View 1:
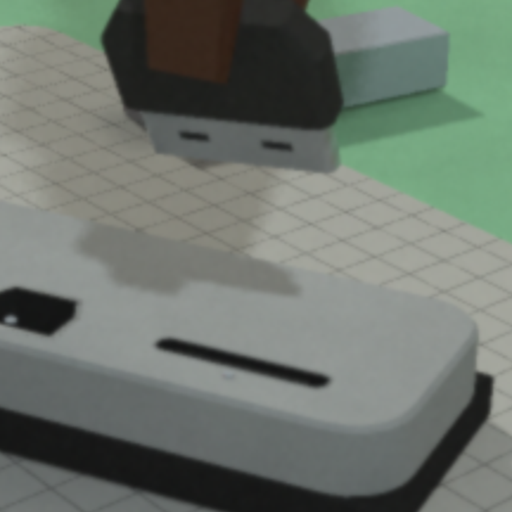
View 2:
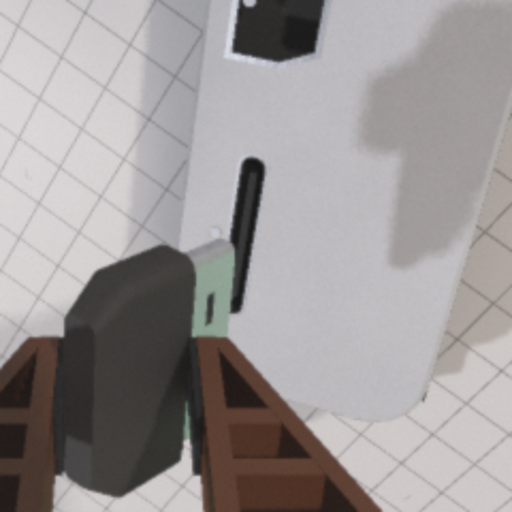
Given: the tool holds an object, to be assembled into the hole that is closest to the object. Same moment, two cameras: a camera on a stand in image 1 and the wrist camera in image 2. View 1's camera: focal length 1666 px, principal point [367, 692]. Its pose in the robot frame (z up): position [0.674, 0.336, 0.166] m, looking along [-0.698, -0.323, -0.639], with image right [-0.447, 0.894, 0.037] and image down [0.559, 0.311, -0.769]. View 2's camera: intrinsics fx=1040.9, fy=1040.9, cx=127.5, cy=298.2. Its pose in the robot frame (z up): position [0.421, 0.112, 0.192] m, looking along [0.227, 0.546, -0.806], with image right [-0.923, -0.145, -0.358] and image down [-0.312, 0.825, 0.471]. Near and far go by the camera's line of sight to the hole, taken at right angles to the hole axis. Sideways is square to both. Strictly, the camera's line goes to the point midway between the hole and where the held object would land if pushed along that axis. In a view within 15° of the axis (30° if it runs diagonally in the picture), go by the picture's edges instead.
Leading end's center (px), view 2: [217, 333]
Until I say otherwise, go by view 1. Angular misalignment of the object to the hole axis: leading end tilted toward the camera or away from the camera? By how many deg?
Away, 21.4°
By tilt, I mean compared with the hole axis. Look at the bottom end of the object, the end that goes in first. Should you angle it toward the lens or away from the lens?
toward
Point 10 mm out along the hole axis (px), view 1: [240, 309]
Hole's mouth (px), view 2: [241, 238]
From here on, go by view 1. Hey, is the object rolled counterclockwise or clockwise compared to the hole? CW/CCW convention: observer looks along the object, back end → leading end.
Counterclockwise
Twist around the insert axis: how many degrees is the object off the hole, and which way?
4.8°, counterclockwise
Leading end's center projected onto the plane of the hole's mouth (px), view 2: [272, 239]
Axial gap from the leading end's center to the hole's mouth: 34.8 mm
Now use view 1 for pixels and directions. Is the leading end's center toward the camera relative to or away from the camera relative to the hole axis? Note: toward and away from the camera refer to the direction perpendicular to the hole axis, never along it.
Away
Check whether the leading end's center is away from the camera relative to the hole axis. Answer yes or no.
Yes
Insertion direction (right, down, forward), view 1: [-0.04, 0.77, 0.64]
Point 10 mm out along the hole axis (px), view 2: [226, 262]
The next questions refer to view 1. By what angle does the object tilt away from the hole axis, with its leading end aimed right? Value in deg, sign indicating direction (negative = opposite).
11.5
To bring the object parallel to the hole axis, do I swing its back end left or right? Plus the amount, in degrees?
Right, 11.5°
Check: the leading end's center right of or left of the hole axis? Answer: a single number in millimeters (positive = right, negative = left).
1.2
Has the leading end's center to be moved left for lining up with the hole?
Yes
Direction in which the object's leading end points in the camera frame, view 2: [0.70, -0.31, 0.64]
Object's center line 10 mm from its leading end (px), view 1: [233, 107]
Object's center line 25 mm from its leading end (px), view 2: [102, 392]
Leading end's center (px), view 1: [246, 155]
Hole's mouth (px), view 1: [241, 362]
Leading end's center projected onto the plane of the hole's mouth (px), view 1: [248, 346]
